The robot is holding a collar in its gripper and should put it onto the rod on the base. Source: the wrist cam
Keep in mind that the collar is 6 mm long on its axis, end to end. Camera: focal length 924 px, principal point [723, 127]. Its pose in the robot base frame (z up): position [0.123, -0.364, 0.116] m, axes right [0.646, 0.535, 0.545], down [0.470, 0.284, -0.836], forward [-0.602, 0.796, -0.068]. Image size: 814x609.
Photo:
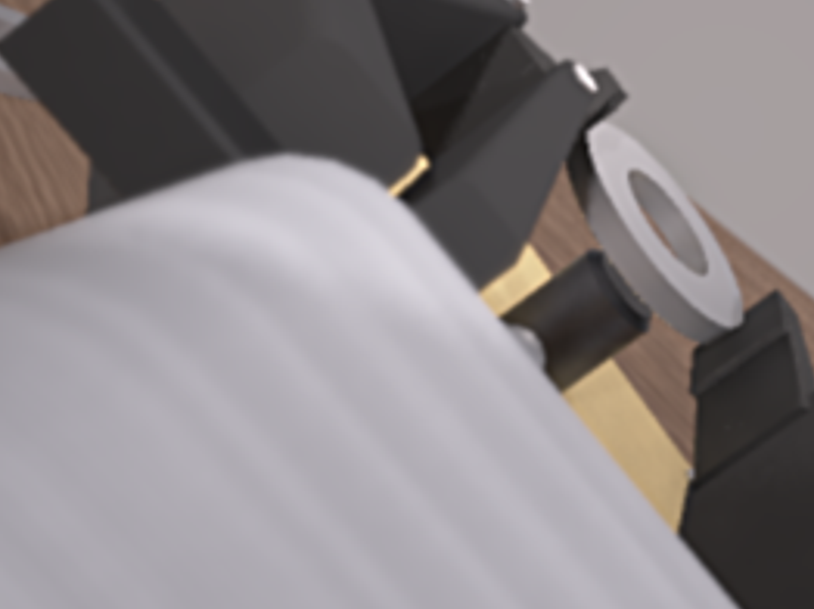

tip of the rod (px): [627, 283]
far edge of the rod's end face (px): [635, 276]
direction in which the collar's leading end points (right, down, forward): [-0.79, 0.59, 0.16]
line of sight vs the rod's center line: 75 degrees
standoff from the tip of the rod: 8.1 mm
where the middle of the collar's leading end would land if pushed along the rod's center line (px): [611, 263]
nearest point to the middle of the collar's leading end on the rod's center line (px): [660, 259]
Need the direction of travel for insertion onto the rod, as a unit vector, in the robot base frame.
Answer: [-0.29, -0.19, -0.94]
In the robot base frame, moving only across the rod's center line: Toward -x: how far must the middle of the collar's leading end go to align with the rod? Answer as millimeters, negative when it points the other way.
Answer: -3.4
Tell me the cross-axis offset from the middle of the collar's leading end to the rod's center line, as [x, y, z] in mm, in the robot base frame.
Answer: [3.4, 3.1, -1.7]
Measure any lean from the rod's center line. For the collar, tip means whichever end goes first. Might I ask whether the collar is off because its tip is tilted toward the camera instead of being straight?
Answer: No
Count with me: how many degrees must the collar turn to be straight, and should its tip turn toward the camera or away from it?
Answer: 4 degrees, toward the camera.
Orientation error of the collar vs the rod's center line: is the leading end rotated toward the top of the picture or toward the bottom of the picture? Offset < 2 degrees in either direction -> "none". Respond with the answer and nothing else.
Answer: none
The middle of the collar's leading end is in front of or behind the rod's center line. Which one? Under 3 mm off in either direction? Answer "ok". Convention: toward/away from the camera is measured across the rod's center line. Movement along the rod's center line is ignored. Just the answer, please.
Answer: ok
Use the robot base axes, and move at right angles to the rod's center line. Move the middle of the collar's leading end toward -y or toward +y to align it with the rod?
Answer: +y
